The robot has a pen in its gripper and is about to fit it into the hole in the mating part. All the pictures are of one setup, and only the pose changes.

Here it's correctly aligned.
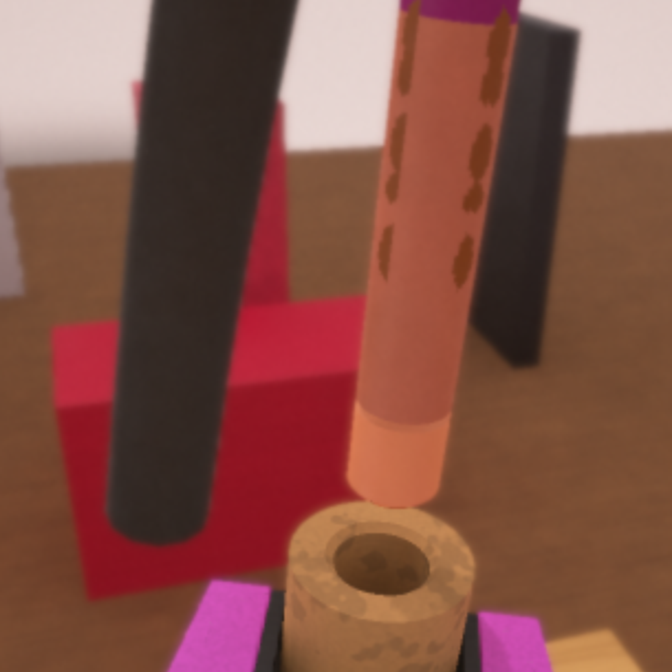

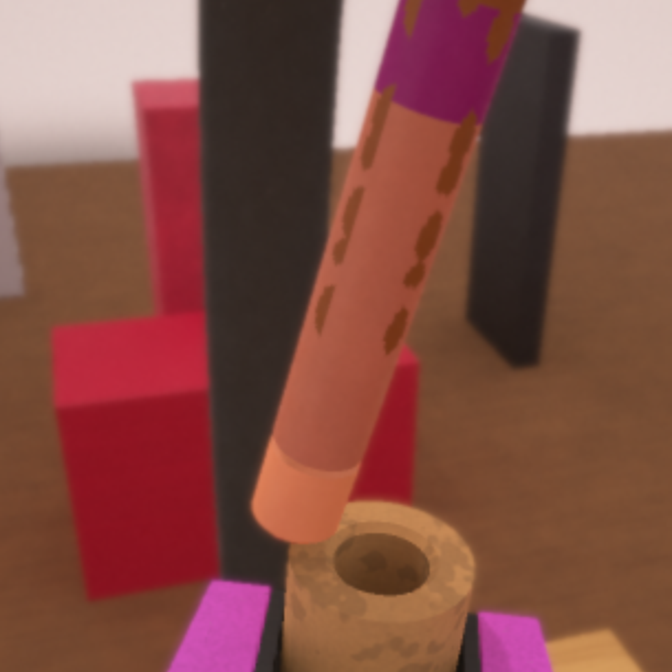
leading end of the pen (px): [293, 519]
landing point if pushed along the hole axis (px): [292, 543]

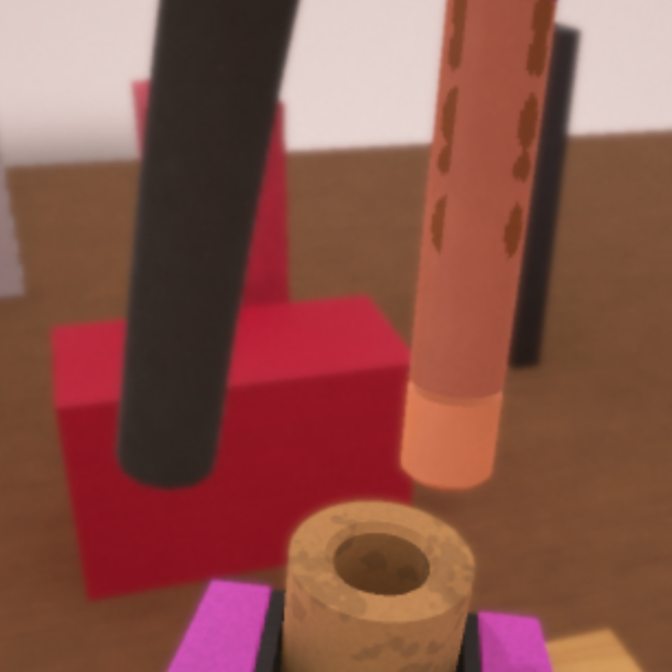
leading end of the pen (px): [445, 473]
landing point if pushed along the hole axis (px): [431, 552]

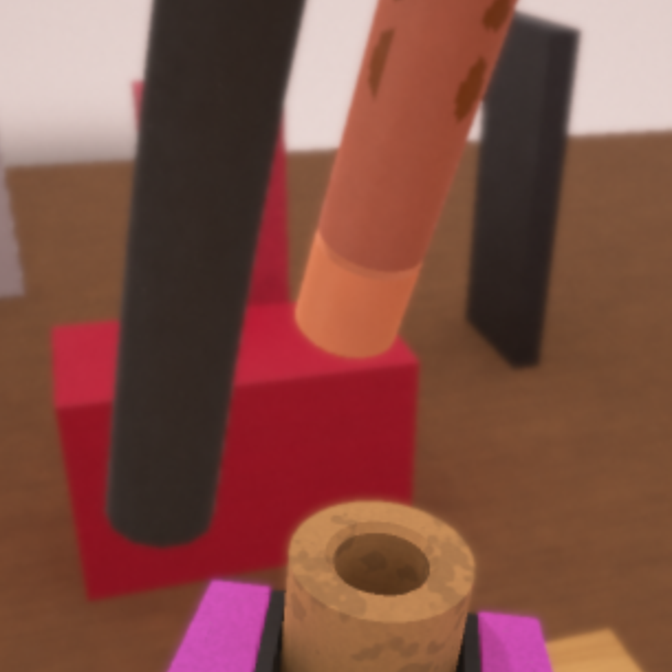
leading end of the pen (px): [343, 330]
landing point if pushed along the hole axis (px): [321, 556]
